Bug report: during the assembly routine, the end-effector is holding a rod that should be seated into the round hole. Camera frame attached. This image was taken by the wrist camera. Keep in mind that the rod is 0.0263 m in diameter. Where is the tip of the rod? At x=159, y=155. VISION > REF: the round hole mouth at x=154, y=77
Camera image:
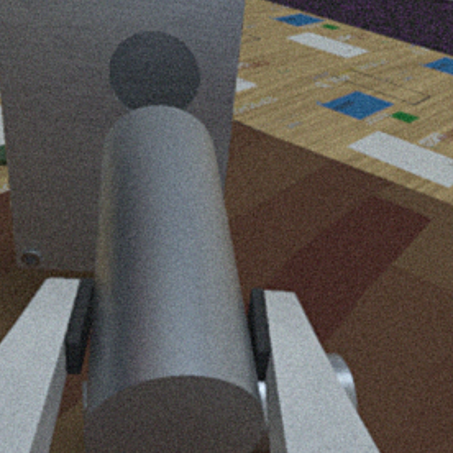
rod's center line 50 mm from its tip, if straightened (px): x=148, y=279
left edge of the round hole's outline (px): x=108, y=70
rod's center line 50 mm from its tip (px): x=168, y=302
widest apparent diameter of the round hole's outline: 93 px
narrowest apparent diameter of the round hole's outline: 87 px
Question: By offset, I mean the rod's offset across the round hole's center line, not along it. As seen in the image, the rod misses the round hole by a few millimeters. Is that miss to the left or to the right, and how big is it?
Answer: To the right, 3.5 mm
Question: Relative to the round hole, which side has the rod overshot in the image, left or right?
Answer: Right
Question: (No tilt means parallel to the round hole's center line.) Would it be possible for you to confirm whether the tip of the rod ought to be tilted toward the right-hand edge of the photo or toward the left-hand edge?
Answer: It ought to be tilted toward the right-hand edge.
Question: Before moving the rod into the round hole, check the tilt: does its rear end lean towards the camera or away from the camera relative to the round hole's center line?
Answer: away
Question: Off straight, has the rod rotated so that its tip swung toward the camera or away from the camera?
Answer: Toward the camera
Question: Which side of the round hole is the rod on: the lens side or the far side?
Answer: the far side
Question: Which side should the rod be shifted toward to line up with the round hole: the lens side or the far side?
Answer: the lens side
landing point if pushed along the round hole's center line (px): x=164, y=91
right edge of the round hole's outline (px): x=199, y=84
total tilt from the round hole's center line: 7 deg
